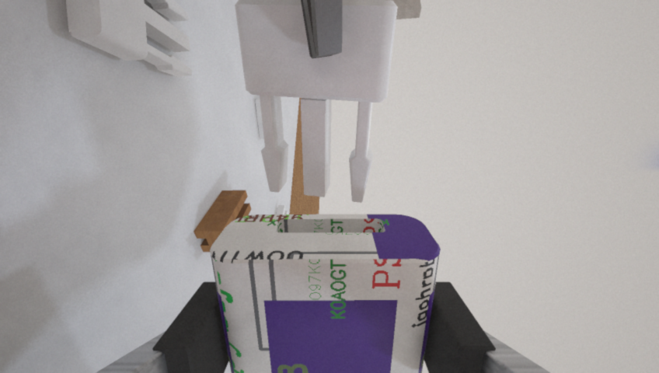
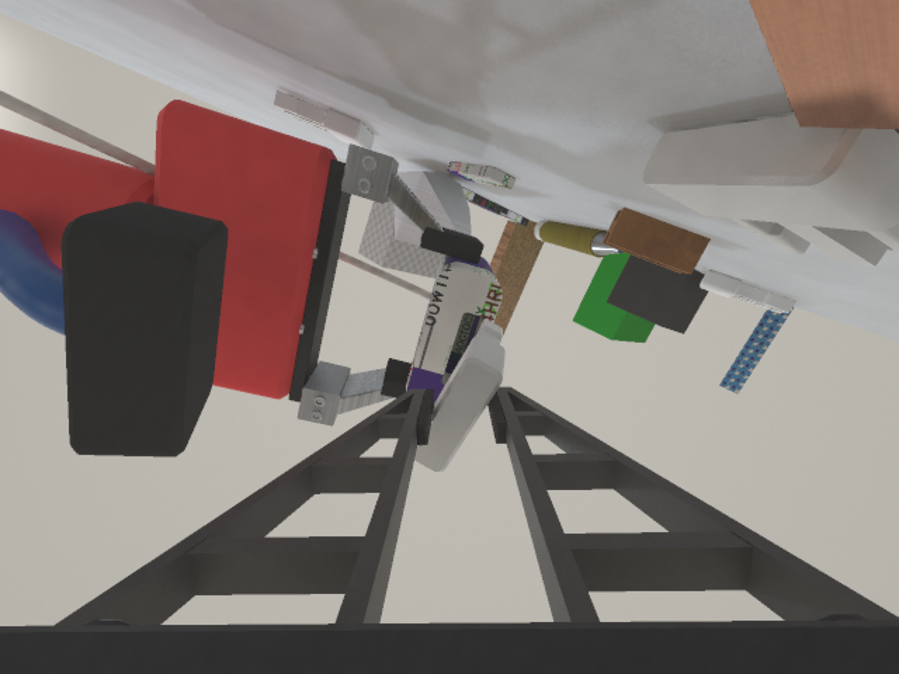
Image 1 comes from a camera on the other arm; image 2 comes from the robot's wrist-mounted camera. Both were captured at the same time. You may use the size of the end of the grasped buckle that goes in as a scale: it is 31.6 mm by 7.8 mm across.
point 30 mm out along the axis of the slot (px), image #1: (330, 126)
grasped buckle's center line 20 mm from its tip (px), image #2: (468, 376)
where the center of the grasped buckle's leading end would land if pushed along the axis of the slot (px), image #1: (318, 219)
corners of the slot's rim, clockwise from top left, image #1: (280, 219), (381, 218), (386, 232), (274, 232)
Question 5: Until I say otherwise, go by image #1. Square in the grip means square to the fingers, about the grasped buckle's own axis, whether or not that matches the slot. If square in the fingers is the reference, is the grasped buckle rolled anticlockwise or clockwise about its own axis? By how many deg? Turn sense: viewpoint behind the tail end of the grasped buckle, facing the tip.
30° clockwise
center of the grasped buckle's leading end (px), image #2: (475, 354)
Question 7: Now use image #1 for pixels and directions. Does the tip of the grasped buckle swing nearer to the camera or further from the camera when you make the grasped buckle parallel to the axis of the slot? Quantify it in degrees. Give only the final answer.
10° nearer
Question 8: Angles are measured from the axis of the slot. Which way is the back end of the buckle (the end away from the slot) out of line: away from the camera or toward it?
Toward it
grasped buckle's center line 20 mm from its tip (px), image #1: (317, 127)
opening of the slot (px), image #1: (330, 225)
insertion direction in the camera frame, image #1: [0.00, 0.94, 0.33]
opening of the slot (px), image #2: (462, 351)
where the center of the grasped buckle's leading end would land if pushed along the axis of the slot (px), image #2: (474, 345)
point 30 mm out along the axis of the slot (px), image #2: (463, 385)
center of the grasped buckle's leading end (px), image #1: (317, 190)
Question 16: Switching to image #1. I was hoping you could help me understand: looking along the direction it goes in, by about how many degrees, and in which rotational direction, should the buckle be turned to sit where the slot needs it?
11° counterclockwise
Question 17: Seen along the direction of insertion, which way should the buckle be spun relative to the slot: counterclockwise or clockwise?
It should be spun counterclockwise.
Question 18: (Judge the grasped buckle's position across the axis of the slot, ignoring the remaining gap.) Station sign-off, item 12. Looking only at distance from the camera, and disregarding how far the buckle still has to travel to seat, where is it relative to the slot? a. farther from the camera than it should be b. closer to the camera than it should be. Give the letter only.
a
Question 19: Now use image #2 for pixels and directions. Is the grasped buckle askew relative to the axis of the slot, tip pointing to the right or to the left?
right
